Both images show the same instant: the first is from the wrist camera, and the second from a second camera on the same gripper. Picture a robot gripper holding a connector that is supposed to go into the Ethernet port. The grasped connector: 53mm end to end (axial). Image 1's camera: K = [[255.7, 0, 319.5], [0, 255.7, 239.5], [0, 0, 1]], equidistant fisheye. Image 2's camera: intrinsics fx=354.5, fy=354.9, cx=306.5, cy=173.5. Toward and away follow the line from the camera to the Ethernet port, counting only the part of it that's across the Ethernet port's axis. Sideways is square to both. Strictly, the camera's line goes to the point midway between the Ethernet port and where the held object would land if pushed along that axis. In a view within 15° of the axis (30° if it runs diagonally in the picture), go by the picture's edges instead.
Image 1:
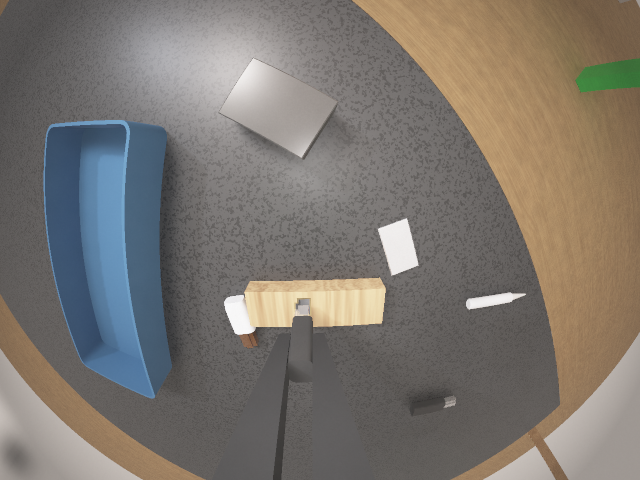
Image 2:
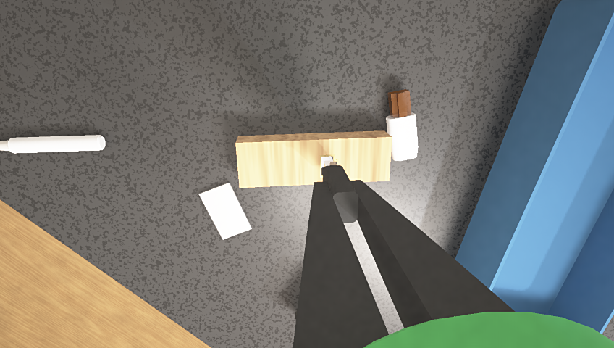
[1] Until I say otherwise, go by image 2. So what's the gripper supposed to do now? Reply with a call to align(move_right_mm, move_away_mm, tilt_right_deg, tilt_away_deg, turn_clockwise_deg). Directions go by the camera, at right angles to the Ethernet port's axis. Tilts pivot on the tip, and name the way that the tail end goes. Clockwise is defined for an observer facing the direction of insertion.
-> align(0.0, 0.0, 0, 0, 0)
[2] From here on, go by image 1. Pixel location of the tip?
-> (303, 312)
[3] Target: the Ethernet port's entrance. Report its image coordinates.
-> (304, 307)
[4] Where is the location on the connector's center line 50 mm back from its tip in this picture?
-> (300, 367)
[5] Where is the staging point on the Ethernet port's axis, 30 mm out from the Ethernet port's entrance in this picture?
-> (302, 334)
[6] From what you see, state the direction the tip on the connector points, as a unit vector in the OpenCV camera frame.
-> [-0.02, -0.30, 0.96]
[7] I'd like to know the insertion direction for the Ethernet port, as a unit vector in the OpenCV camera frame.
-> [-0.02, -0.29, 0.96]
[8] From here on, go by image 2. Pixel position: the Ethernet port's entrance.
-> (327, 166)
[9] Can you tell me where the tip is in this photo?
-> (329, 169)
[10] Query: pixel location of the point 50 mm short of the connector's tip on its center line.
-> (344, 205)
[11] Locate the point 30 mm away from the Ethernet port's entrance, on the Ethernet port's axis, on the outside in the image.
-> (335, 183)
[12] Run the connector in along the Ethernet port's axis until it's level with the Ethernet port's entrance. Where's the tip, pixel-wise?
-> (327, 166)
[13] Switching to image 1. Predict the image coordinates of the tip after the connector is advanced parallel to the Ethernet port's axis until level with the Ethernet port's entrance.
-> (304, 307)
